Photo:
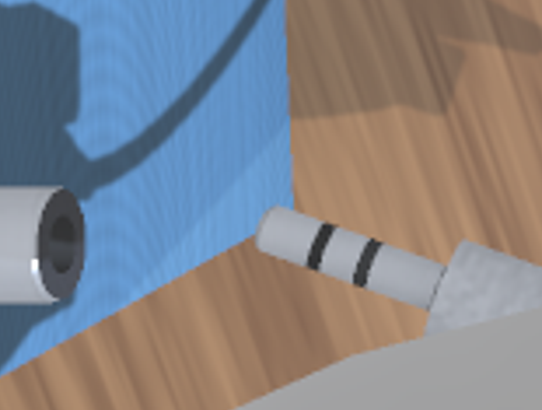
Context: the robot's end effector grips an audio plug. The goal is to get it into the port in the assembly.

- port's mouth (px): x=62, y=244
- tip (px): x=261, y=225
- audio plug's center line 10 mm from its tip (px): x=392, y=272
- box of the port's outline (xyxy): [48, 214, 74, 274]
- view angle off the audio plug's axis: 77 degrees
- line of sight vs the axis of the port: 66 degrees

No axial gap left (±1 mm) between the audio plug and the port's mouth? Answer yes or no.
no
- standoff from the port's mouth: 13.4 mm

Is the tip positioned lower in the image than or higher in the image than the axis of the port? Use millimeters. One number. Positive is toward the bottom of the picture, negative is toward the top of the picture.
-1.2

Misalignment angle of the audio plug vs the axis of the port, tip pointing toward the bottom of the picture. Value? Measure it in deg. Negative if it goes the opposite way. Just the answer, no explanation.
-20

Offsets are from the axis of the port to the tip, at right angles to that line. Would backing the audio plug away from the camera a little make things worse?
Yes

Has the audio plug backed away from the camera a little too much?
Yes
